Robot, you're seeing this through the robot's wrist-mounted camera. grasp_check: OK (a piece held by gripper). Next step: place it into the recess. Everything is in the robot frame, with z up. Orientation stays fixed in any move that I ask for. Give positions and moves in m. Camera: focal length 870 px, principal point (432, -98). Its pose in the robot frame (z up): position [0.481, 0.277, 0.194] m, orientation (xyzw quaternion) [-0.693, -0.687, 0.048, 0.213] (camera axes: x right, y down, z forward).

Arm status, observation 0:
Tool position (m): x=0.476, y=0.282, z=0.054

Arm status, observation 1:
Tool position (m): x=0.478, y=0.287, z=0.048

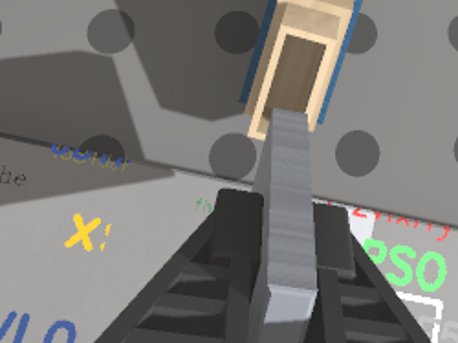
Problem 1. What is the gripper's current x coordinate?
0.478
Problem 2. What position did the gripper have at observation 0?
x=0.476, y=0.282, z=0.054
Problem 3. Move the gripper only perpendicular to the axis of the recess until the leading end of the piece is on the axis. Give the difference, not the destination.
x=-0.006, y=0.001, z=0.005
